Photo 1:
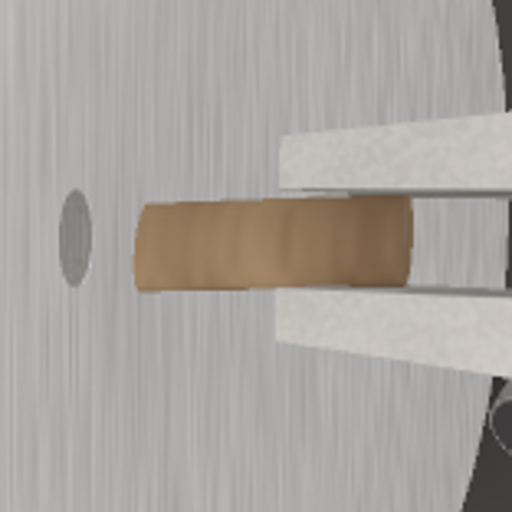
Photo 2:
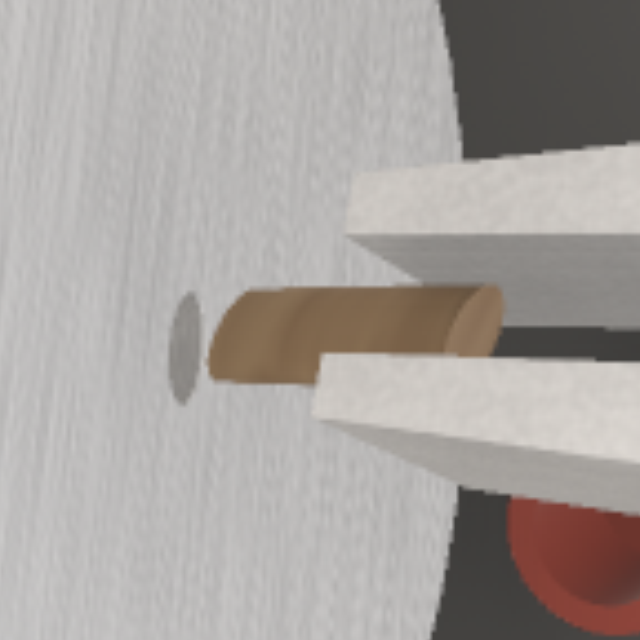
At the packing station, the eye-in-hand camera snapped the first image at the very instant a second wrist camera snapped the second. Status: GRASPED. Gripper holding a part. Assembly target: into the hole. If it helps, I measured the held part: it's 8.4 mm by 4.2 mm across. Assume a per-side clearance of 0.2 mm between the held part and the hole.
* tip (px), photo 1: x=144, y=247
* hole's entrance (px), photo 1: x=76, y=238
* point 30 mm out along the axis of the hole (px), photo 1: x=355, y=263
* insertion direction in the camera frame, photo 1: [-0.82, -0.04, 0.57]
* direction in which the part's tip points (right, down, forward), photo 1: [-0.95, 0.04, 0.32]
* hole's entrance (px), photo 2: x=187, y=348
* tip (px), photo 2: x=238, y=335
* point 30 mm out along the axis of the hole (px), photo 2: x=538, y=344
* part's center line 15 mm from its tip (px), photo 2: x=375, y=335
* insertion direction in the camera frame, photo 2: [-0.86, 0.03, 0.51]
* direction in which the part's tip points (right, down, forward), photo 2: [-0.68, 0.03, 0.74]
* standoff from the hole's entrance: 6 mm
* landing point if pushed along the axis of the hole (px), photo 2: x=172, y=336
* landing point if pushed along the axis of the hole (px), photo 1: x=93, y=242

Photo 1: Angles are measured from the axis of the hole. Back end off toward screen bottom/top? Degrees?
Toward screen top, 6°

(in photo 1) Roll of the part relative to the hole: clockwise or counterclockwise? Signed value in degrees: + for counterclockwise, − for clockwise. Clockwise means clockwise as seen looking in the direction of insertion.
-26

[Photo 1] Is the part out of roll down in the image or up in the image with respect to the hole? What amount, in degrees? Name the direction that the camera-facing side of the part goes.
26 degrees up

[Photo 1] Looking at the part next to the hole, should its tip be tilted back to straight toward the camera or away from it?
Its tip should be tilted back away from the camera.

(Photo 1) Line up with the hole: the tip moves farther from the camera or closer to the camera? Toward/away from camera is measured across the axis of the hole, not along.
closer

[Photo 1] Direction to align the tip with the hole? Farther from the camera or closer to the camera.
closer

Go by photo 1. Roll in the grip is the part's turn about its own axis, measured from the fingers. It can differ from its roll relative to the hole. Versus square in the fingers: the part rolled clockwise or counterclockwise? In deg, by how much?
21 degrees clockwise
